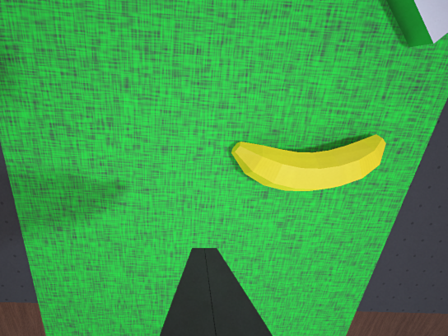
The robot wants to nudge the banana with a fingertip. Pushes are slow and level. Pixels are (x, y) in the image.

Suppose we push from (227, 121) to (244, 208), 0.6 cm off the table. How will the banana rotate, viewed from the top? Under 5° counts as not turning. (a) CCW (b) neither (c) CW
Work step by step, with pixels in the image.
In the image, it goes mostly down.
The center of mass is at (310, 166). Projected to the push's height, it's at (305, 163).
The push's line passes left of the center of mass.
Pushing down, left of the center of mass, turns it counterclockwise.
Answer: a
